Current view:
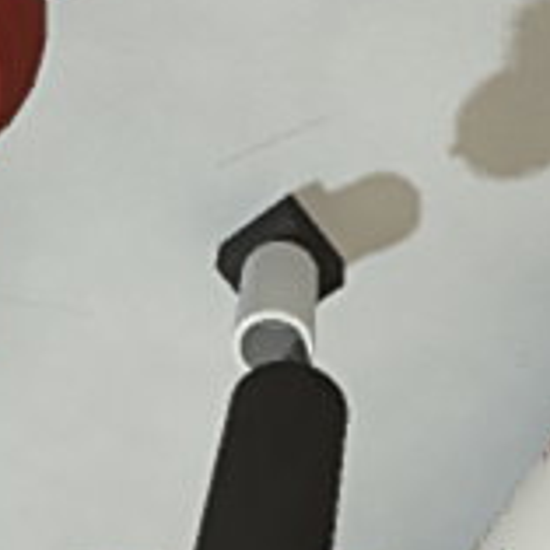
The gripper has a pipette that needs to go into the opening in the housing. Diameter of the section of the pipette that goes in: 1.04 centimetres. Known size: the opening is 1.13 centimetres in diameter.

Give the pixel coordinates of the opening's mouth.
x=272, y=348

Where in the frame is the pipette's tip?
x=300, y=345

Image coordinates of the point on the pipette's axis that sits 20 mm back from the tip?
x=287, y=419

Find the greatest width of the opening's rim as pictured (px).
67

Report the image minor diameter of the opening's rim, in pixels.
58

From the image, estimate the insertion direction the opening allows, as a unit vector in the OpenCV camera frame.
[0.06, -0.64, 0.77]

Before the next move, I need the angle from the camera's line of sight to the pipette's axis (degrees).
32

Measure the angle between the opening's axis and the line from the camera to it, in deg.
30

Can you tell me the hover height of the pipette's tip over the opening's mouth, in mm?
12.3

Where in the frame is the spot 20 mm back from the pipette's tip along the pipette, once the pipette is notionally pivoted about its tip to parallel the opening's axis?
x=295, y=414

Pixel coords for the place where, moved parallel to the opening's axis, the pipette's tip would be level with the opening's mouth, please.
x=302, y=307

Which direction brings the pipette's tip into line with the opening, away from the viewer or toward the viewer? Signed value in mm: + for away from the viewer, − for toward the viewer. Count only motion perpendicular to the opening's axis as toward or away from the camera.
8.0

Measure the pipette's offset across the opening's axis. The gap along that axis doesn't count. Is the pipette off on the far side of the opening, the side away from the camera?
No

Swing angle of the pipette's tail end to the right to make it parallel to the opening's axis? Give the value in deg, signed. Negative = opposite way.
3

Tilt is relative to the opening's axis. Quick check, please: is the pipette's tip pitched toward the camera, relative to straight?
Yes

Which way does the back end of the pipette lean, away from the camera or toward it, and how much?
Away from the camera, 3 degrees.
